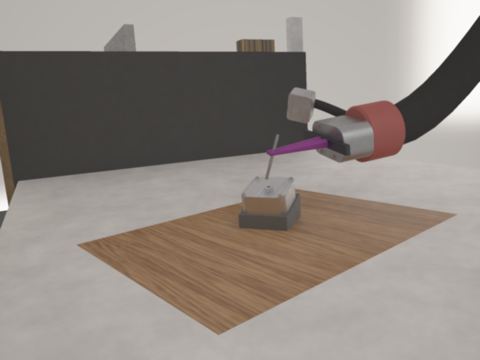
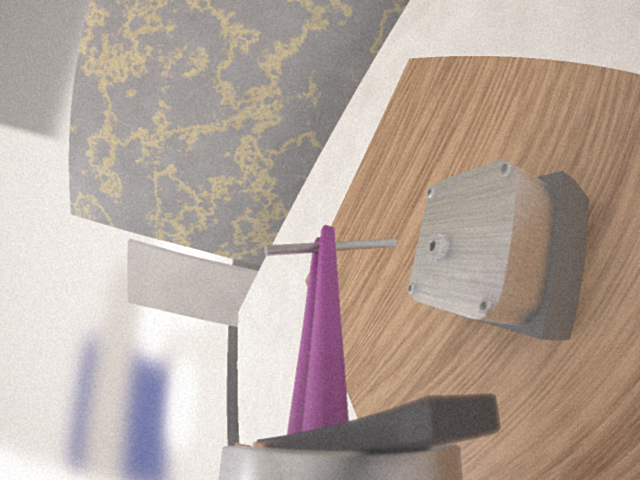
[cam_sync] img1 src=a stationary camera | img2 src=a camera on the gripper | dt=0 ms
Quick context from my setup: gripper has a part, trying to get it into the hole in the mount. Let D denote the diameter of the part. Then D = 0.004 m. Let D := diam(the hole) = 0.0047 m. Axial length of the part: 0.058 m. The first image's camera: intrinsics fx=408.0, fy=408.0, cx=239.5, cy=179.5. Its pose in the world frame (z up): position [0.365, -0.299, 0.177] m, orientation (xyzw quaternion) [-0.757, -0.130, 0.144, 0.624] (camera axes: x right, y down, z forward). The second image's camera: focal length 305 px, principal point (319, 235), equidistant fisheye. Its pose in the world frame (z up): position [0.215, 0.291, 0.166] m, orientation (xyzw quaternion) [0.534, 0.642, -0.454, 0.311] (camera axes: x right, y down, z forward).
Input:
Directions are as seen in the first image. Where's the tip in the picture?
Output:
(266, 179)
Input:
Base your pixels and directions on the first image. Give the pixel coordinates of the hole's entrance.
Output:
(268, 186)
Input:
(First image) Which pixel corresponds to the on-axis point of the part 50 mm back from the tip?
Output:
(276, 141)
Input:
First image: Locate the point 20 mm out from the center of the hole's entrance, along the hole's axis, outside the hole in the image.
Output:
(266, 172)
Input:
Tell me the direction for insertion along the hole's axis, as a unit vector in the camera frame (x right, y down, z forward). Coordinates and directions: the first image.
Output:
[0.14, 0.92, 0.38]
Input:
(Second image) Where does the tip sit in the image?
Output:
(394, 242)
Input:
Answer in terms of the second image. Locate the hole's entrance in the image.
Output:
(432, 245)
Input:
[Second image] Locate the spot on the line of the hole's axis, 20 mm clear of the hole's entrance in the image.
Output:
(392, 234)
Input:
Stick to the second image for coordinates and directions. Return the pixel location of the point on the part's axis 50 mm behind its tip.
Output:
(287, 249)
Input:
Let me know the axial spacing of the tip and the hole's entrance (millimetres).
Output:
14.6 mm
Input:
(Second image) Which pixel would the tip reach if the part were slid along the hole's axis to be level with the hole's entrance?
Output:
(421, 249)
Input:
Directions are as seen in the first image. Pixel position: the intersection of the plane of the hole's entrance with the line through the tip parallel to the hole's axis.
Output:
(267, 189)
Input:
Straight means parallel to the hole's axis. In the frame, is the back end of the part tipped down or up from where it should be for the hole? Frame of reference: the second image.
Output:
down
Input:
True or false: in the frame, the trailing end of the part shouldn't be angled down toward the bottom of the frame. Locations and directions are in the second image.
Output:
True
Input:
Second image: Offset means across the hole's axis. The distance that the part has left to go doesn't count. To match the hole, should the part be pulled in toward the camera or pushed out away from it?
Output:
Pulled in
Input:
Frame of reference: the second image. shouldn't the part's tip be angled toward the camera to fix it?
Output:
yes
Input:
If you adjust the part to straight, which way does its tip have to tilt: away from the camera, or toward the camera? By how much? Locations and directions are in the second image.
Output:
Toward the camera, 16 degrees
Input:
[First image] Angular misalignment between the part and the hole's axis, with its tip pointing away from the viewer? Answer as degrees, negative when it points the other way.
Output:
-7
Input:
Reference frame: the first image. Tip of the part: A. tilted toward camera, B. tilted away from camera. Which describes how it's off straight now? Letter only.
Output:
A
